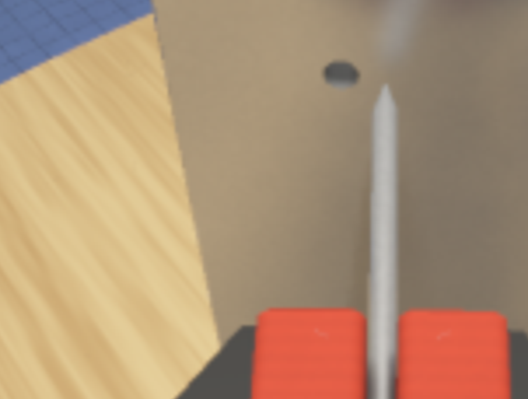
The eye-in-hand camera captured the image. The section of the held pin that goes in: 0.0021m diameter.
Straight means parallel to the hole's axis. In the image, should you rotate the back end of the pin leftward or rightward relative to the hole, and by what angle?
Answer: Leftward, 4°
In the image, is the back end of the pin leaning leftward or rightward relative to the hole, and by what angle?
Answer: Rightward, 4°
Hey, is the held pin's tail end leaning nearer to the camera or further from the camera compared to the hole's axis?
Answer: further
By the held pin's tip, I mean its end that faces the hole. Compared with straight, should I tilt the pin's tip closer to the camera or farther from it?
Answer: Farther from the camera.
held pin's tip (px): [385, 85]
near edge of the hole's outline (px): [342, 61]
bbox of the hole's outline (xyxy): [323, 60, 359, 88]
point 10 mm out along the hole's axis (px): [329, 147]
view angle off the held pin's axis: 46°
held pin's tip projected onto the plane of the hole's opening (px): [386, 75]
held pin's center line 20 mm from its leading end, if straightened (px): [367, 248]
